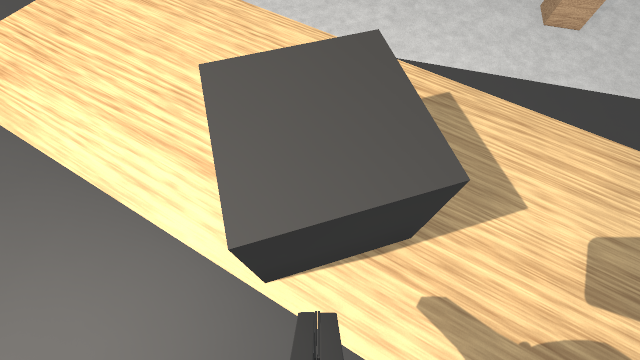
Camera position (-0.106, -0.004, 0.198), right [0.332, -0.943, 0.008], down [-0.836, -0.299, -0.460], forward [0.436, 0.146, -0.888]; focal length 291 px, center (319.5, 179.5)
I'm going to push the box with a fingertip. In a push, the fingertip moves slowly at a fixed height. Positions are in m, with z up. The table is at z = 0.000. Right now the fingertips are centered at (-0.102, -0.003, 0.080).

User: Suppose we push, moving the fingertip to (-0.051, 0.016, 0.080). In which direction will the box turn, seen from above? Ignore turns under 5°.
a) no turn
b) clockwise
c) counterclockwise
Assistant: a

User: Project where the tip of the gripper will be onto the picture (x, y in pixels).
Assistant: (316, 186)

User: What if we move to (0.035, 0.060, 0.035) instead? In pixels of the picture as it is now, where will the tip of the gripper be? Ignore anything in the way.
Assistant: (299, 96)
